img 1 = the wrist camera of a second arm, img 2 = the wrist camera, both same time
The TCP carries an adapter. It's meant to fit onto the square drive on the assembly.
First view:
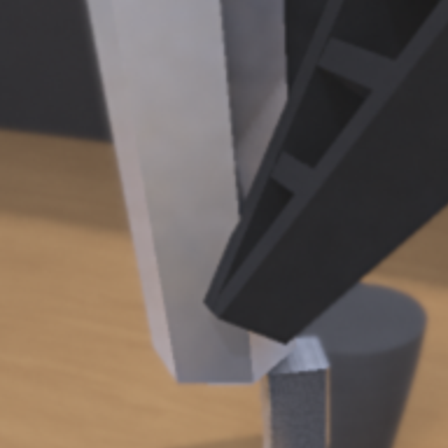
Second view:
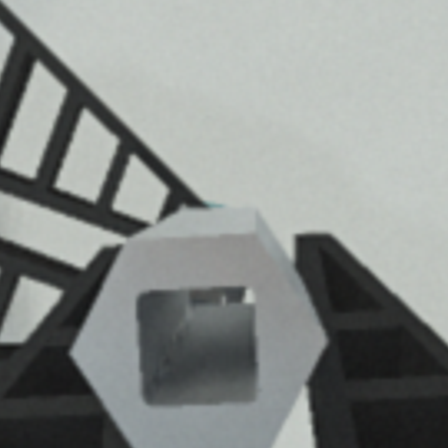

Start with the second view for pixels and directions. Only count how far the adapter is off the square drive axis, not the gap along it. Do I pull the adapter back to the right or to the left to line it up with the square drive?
left
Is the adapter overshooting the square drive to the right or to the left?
right
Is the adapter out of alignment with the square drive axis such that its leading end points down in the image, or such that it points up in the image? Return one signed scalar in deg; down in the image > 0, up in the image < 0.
2
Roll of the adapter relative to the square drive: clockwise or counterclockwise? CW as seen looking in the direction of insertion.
Counterclockwise
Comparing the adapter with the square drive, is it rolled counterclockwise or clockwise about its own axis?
Counterclockwise
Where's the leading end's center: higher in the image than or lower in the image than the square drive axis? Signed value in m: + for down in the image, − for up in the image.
-0.006
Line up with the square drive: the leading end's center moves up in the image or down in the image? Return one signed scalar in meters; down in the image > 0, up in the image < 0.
0.006
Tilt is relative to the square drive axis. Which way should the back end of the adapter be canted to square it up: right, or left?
It should be canted right.
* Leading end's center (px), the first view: (224, 349)
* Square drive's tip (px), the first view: (292, 355)
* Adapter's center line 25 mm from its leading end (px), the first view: (193, 79)
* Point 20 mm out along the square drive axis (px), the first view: (285, 146)
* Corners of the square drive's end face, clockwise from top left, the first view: (256, 343), (316, 336), (329, 367), (265, 375)
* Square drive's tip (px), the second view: (189, 329)
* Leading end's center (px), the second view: (221, 270)
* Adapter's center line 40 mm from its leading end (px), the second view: (203, 327)
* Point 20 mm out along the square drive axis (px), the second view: (185, 371)
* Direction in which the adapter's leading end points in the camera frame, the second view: [0.09, -0.03, 1.00]
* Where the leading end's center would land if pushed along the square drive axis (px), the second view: (221, 270)
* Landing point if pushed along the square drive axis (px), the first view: (225, 353)
